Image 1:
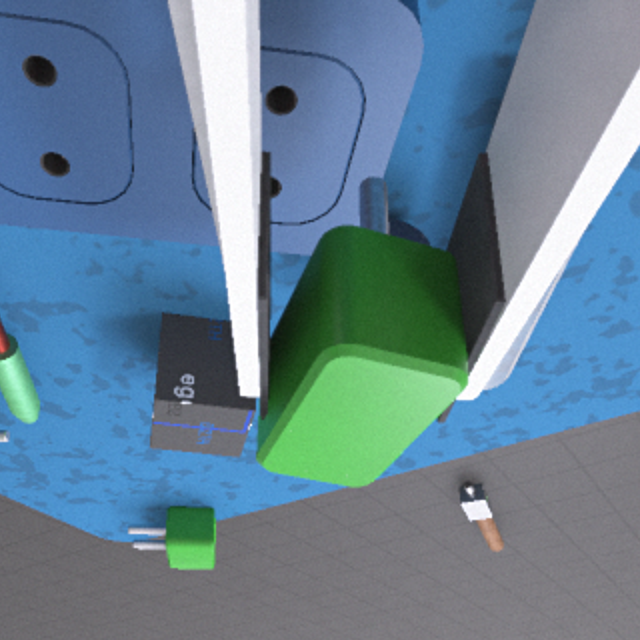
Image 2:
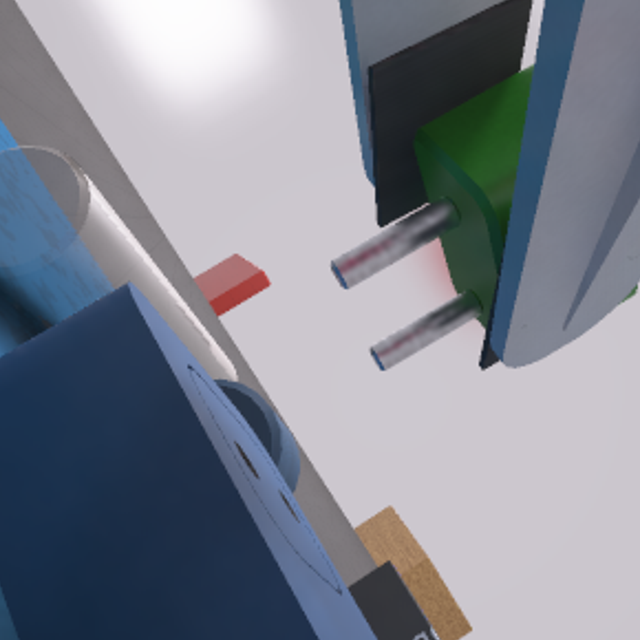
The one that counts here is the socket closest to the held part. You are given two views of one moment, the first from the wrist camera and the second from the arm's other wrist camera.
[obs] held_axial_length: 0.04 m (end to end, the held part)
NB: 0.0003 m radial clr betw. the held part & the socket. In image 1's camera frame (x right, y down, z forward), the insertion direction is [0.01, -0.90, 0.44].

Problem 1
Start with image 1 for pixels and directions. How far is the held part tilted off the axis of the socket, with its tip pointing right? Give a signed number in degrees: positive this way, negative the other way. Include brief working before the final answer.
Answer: Tip at [349, 228]
30 mm back along its center line: [351, 373]
If it were straight, that would be at [357, 375]
The difference has a component of 6.3 px left
At about 6.63 px/mm, that's 6.3 / 6.63 = 1.0 mm
Its rear end leans asin(1.0 / 30) = 2° that way, so its tip points right
So: 2
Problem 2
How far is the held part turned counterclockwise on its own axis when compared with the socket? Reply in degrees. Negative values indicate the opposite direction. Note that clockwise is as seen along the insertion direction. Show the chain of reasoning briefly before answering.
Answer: Across its tip, its midline runs from [338, 225] to [360, 232]
Matched to the socket, that would run from [337, 227] to [361, 230]
So it's rolled about 10° clockwise
So: -10
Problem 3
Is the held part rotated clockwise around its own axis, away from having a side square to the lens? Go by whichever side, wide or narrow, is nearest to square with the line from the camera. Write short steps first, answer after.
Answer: Across its tip, its midline runs from [338, 225] to [360, 232]
Square to the camera, that would run from [337, 229] to [361, 228]
So it's rolled about 23° clockwise
So: yes
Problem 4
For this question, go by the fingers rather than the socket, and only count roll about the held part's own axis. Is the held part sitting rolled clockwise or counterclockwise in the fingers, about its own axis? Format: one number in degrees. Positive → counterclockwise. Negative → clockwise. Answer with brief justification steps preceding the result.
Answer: Across its tip, its midline runs from [338, 225] to [360, 232]
Square in the fingers, that would run from [337, 228] to [361, 229]
So it's rolled about 17° clockwise
So: -17
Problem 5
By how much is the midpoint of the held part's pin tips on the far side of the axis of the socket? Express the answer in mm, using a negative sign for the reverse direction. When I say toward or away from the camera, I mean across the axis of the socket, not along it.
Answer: -0.5
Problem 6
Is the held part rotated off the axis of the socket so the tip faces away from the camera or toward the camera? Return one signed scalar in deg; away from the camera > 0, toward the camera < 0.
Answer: 1
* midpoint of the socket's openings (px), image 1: [273, 147]
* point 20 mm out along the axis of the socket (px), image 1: [273, 226]
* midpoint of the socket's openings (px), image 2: [269, 485]
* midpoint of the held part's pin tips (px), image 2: [357, 321]
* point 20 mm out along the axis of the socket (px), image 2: [395, 405]
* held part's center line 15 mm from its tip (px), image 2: [448, 268]
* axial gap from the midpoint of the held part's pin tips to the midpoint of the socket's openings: 21.9 mm
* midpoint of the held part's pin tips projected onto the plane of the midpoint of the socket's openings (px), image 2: [221, 404]
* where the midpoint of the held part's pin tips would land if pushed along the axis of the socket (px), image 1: [344, 140]
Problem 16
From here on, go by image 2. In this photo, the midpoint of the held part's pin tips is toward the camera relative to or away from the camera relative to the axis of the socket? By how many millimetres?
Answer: 3.4 mm away
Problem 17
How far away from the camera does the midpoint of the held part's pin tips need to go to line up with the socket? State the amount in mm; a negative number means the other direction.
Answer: -3.4
